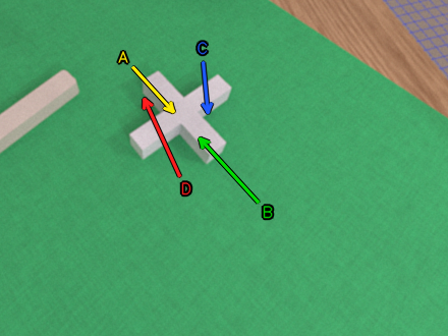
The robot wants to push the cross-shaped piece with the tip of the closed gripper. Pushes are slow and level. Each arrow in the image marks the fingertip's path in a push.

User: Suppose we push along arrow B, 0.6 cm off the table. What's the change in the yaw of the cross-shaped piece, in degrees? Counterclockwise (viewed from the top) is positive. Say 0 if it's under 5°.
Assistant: 0
